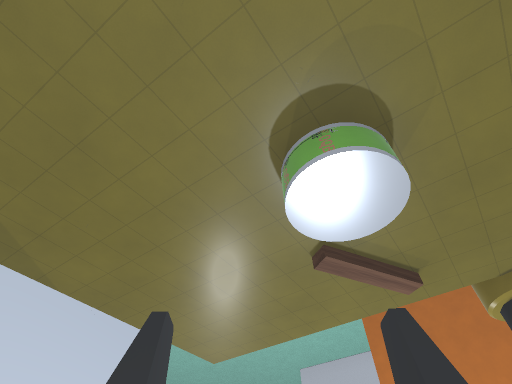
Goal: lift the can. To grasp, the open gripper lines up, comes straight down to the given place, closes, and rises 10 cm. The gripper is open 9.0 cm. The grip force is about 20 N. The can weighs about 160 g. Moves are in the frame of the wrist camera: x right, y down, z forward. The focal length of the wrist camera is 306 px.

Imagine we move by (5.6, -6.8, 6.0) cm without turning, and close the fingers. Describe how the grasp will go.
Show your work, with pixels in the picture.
Open fingertips: (289, 167) and (434, 166)
Their height above the table: 3.7 cm
Way in: clear.
Between the pads: nothing. They close 0.2 cm short of it.
Answer: The fingers miss it, and close on air.

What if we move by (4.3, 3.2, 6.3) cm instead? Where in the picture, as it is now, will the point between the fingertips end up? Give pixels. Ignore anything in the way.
(339, 326)

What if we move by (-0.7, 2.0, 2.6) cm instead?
(259, 336)

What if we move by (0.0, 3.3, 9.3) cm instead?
(268, 309)

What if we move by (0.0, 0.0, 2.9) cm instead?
(273, 293)
